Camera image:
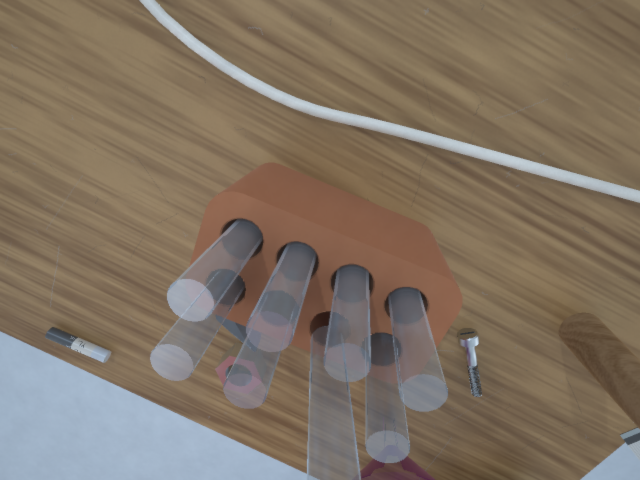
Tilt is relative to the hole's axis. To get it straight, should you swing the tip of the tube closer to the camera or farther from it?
closer
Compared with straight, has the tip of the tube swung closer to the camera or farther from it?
farther
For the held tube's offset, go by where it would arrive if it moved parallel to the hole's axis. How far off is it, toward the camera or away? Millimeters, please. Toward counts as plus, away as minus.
-2.4 mm
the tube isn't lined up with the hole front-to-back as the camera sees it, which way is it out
back, away from the camera
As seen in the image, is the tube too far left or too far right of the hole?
Too far left
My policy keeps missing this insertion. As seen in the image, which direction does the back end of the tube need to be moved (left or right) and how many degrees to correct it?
Left, 6 degrees
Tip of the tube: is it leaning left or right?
Left.
